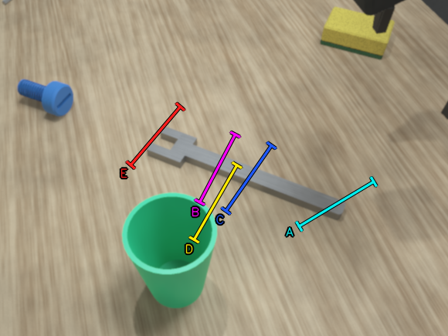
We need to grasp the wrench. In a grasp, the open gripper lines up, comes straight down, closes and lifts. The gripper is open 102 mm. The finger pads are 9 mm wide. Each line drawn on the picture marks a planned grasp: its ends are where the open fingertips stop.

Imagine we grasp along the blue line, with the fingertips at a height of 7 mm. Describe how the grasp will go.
It's held firmly, and lifts cleanly.
